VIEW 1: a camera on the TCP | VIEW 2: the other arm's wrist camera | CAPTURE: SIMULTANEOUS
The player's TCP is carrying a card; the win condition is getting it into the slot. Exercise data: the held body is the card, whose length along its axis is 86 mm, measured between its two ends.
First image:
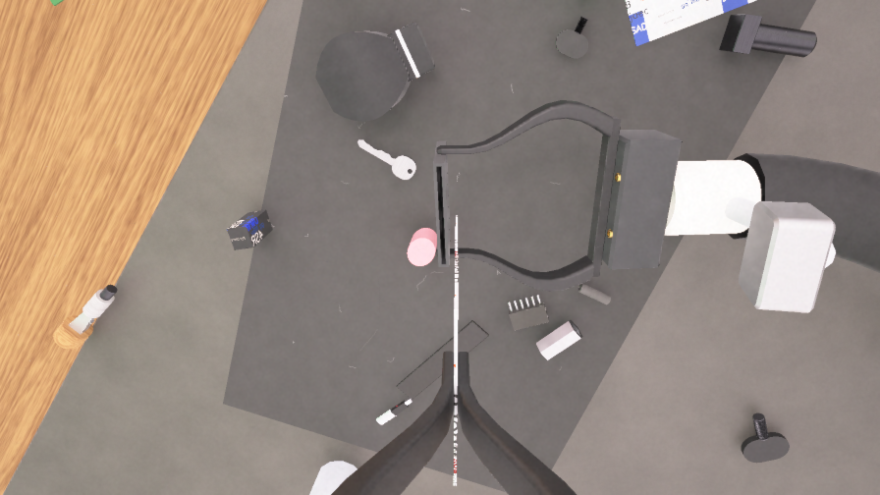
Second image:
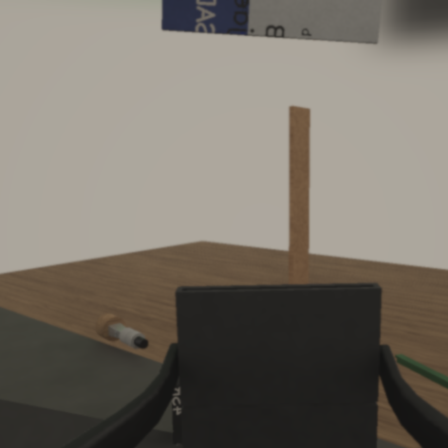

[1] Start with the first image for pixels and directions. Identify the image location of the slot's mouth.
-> [441, 217]
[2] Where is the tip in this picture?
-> [456, 277]
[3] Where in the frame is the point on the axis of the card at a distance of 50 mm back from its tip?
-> [455, 336]
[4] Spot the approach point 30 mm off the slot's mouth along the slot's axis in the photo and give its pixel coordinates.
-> [439, 238]
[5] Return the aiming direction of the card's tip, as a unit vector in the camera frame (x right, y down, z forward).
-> [0.02, -0.32, 0.95]
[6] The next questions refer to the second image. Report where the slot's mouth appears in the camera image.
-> [278, 287]
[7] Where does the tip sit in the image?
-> [269, 37]
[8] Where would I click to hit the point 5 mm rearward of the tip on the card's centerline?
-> [270, 15]
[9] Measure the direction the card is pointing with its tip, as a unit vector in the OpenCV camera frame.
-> [-0.06, 0.98, 0.19]
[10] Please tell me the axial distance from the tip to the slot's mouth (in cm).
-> 6.76 cm
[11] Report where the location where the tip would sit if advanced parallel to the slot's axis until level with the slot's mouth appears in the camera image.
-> [272, 296]
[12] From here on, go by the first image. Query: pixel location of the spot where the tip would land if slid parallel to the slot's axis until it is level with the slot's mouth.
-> [456, 220]
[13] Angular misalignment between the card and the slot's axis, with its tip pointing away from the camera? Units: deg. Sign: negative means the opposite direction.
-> 4
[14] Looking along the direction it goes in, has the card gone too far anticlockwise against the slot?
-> No
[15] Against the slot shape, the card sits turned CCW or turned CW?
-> CW
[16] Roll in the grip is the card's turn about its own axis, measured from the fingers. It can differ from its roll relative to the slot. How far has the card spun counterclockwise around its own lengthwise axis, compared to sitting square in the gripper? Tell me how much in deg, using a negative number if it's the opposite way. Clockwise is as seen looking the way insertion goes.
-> 0
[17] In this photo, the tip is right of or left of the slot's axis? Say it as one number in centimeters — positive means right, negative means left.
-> 0.83
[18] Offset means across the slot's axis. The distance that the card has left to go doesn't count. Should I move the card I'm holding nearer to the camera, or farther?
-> I should move it nearer.
